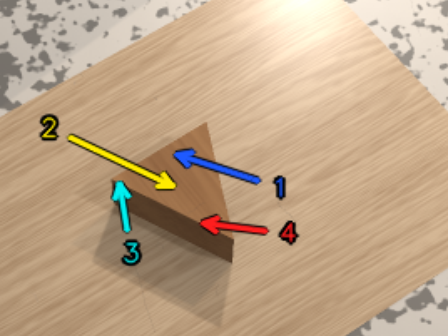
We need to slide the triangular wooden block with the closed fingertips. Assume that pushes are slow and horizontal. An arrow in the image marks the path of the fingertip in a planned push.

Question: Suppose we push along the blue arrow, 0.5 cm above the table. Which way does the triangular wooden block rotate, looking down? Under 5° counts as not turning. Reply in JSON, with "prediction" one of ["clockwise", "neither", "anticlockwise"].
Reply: {"prediction": "anticlockwise"}
